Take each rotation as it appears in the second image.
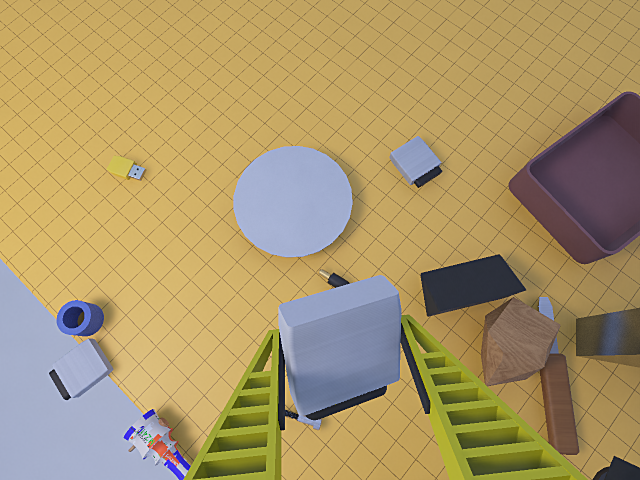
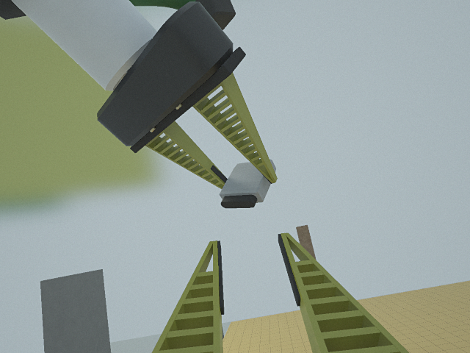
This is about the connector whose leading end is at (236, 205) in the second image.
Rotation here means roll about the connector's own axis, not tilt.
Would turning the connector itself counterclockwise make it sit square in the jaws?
Yes

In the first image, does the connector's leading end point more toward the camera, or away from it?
Away

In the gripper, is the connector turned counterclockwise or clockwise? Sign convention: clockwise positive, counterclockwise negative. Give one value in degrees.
16.6
